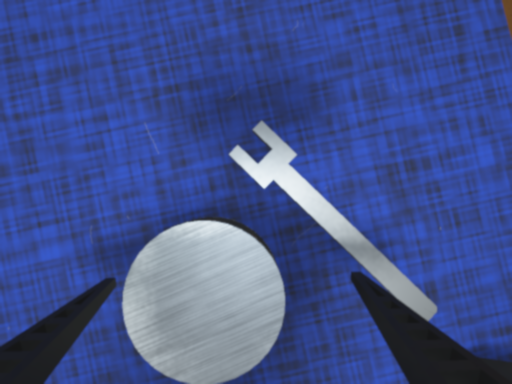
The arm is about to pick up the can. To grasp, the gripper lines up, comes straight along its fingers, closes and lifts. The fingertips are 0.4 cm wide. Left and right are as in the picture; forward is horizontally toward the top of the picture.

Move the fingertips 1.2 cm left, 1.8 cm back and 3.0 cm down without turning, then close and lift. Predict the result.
It's held firmly, and lifts cleanly.
